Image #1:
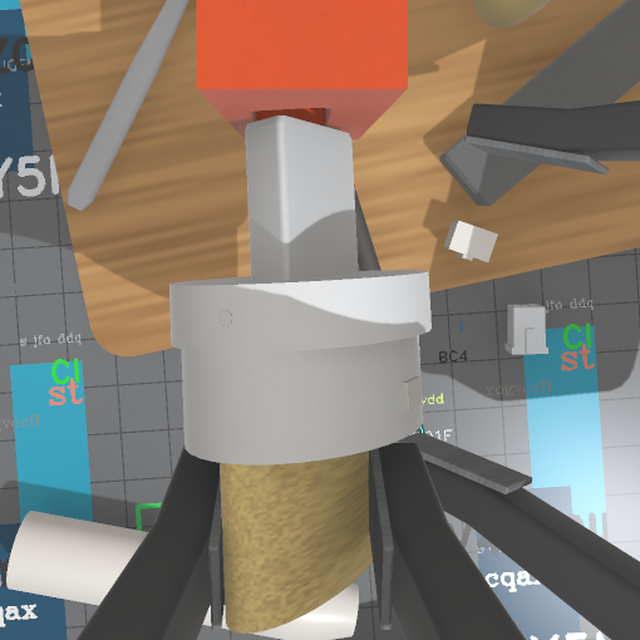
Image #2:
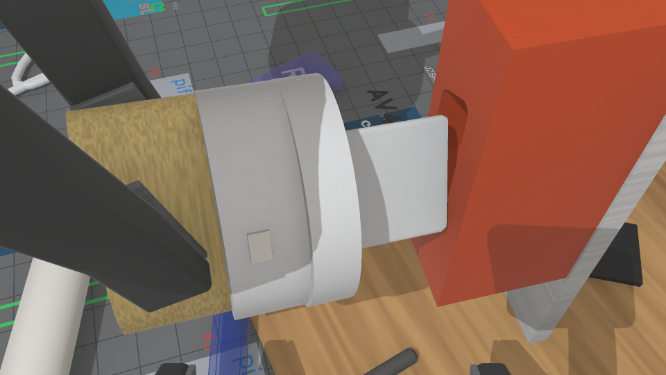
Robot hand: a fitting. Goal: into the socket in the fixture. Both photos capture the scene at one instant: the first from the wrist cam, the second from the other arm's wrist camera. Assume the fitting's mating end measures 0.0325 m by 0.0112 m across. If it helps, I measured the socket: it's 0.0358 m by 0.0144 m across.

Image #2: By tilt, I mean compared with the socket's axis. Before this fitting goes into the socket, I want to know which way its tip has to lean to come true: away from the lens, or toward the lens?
Toward the lens
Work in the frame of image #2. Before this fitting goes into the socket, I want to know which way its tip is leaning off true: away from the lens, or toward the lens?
Away from the lens
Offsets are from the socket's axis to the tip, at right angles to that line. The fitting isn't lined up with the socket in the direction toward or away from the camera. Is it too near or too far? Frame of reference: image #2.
Too far
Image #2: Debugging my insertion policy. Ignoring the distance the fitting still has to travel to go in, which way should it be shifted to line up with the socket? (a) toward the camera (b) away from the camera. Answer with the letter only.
a
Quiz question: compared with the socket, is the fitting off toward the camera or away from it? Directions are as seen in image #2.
Away from it
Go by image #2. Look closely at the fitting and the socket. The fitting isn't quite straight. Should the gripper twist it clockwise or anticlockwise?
clockwise
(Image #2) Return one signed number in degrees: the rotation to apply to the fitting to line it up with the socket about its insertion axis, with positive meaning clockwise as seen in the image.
26
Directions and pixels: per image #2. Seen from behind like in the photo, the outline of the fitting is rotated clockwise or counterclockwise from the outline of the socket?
counterclockwise
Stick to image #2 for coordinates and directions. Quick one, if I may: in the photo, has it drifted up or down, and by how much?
Down, 6.2 mm
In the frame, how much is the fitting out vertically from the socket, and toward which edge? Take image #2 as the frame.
6.2 mm, toward the bottom edge
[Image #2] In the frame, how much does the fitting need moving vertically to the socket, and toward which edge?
6.2 mm, toward the top edge
